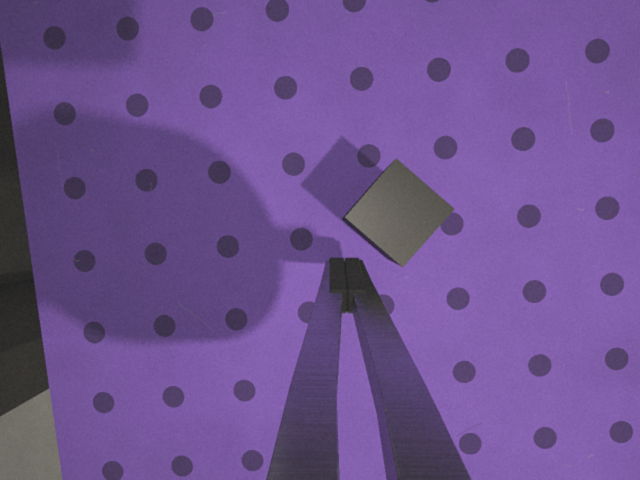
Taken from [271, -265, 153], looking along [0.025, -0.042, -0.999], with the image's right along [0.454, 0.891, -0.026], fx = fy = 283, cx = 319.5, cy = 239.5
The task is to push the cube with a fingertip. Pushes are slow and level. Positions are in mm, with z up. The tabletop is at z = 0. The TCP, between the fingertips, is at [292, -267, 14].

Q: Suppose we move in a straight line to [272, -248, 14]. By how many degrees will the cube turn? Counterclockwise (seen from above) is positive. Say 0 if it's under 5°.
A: -27

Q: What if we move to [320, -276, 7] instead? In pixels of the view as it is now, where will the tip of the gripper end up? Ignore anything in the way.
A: [351, 321]

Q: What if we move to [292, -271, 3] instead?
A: [335, 268]

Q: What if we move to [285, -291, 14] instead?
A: [292, 276]
